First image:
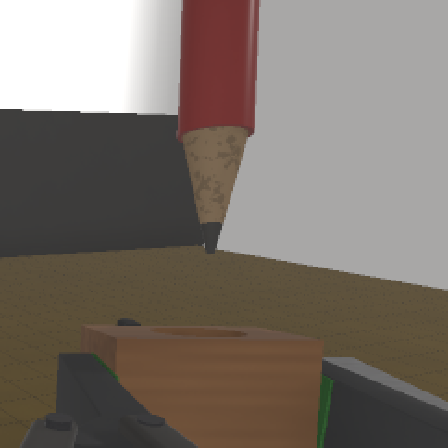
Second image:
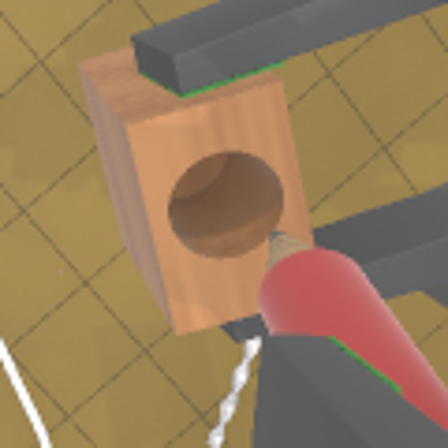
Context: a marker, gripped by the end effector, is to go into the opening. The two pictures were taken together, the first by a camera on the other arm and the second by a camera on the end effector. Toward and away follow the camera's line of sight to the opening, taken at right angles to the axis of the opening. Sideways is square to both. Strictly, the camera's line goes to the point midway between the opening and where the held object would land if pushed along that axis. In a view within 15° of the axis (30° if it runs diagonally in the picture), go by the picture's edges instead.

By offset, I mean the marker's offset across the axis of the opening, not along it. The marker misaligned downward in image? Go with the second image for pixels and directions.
No
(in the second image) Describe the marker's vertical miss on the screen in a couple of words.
Too far up
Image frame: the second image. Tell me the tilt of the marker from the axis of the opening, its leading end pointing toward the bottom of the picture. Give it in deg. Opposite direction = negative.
0
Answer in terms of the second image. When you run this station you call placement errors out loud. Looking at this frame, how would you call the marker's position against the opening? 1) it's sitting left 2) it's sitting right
2
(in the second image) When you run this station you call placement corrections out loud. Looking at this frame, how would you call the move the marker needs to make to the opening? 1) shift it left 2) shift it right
1
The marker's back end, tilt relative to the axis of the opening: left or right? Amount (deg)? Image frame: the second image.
6° left
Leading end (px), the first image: (210, 253)
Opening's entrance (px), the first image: (197, 331)
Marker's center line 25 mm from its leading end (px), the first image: (214, 146)
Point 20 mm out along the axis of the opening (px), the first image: (201, 248)
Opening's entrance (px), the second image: (226, 205)
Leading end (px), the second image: (274, 233)
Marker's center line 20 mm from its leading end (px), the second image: (301, 278)
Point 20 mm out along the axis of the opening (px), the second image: (259, 244)
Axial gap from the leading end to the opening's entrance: 18.7 mm
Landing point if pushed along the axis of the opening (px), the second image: (242, 198)
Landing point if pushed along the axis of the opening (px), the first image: (206, 333)
